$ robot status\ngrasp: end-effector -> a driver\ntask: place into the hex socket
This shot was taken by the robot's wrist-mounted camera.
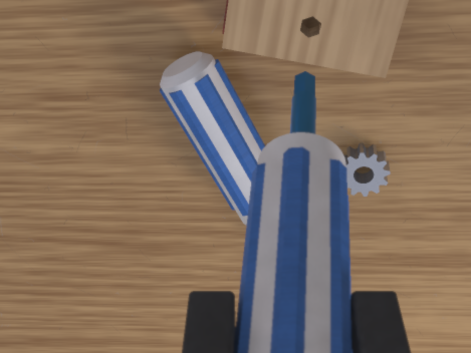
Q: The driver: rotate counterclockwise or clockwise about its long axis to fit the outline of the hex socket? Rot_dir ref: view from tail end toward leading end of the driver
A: clockwise

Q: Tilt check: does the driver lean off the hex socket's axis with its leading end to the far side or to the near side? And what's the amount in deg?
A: near side, 11 deg
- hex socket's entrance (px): [310, 27]
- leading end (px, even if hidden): [304, 80]
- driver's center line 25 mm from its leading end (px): [302, 134]
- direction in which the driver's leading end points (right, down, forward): [0.07, -0.74, 0.67]
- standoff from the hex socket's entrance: 43.6 mm
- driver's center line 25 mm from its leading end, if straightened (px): [303, 119]
